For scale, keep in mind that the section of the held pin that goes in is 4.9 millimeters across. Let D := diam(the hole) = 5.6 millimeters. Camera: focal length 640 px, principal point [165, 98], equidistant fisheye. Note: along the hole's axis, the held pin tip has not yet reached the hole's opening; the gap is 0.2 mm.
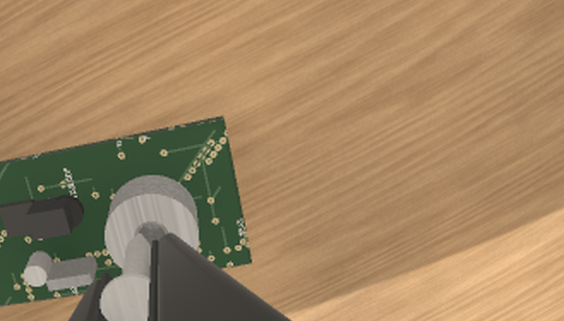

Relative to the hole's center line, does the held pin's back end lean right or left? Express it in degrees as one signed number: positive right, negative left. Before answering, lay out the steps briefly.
Leading end at [139, 234]
20 mm back along its center line: [135, 279]
If it were straight, that would be at [134, 283]
The difference has a component of 0.7 px right
At about 5.69 px/mm, that's 0.7 / 5.69 = 0.1 mm
Its back end leans asin(0.1 / 20) = 0° that way
Answer: 0

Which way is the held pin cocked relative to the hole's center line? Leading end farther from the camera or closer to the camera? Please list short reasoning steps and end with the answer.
If it were straight, the held pin would be seen about 26° from end-on
It's seen about 23° from end-on
Its back end leans 26 - 23 = 3° closer to the camera, so its leading end points farther from the camera
Answer: farther
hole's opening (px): [151, 237]
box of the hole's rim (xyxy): [138, 225, 165, 249]
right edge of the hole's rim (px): [165, 238]
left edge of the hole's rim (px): [138, 236]
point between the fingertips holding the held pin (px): [141, 271]
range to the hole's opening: 13.2 cm
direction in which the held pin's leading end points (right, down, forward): [0.00, -0.19, 0.98]
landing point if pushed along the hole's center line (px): [139, 234]
